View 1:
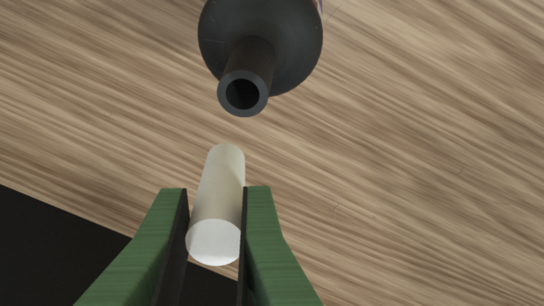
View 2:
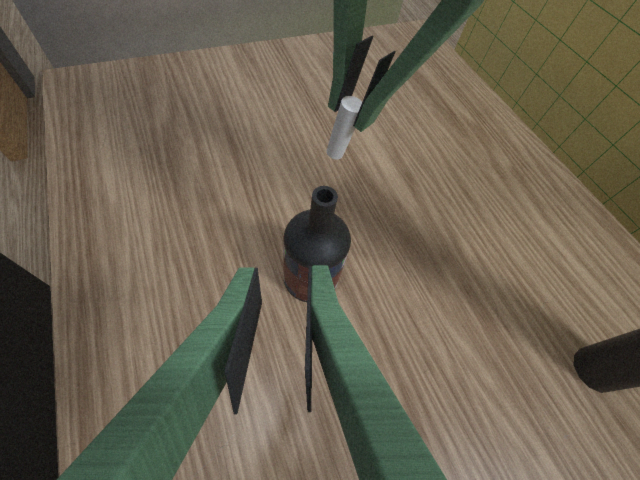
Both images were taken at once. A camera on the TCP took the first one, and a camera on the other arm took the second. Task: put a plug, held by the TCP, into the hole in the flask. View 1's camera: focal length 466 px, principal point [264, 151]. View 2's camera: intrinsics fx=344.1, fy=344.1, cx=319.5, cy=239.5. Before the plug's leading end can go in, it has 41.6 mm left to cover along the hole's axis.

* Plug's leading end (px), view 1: [225, 159]
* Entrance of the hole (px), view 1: [242, 94]
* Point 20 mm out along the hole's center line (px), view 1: [233, 122]
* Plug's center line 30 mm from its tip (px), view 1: [216, 228]
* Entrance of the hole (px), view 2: [324, 195]
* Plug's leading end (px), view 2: [334, 152]
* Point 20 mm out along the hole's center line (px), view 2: [328, 176]
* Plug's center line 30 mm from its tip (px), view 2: [350, 111]
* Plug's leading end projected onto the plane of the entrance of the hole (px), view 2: [326, 196]
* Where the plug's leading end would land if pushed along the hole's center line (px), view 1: [245, 93]
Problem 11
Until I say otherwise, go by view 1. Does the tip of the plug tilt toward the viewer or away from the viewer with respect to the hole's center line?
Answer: Away
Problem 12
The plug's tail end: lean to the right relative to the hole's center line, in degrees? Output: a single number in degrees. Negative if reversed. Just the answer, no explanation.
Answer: +4.3
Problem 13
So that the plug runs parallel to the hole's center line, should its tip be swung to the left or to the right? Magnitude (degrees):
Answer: Right, 4.3°
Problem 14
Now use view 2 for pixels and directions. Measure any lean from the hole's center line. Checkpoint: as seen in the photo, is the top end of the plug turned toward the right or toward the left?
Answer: right
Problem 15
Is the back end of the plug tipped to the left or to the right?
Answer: right
